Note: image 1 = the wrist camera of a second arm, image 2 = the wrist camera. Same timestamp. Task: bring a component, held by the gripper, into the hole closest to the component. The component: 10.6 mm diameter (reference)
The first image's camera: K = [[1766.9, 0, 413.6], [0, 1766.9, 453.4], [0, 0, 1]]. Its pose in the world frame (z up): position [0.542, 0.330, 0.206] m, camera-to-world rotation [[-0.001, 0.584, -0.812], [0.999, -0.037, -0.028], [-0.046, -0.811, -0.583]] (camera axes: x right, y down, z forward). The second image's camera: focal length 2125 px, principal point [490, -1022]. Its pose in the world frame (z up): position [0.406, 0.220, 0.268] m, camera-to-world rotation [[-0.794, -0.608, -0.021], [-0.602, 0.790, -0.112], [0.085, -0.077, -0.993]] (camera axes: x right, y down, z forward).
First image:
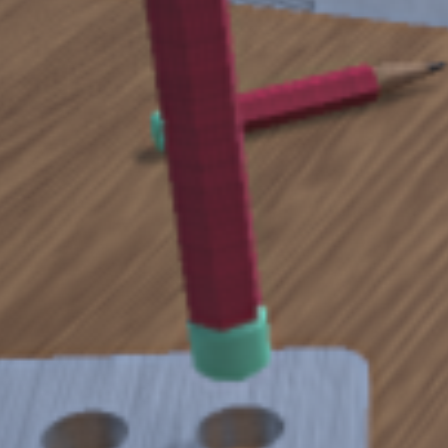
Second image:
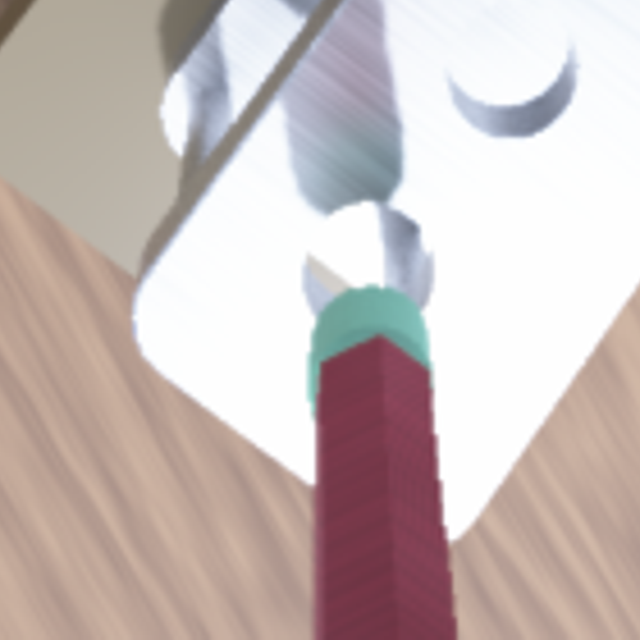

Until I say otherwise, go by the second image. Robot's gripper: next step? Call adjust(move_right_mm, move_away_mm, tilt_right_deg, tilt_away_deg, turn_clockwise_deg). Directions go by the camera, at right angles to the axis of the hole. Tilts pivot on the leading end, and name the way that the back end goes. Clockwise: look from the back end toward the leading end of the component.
adjust(0.3, 0.0, 0, 0, 0)
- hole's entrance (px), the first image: [239, 429]
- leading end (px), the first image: [232, 365]
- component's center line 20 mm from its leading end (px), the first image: [216, 235]
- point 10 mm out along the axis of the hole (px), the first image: [232, 370]
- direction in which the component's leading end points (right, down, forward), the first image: [0.05, 0.81, 0.58]
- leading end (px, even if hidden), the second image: [369, 342]
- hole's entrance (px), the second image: [369, 274]
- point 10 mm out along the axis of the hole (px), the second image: [372, 335]
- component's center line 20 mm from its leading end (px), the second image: [376, 487]
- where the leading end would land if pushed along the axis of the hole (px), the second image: [365, 274]
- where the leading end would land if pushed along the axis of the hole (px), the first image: [240, 430]
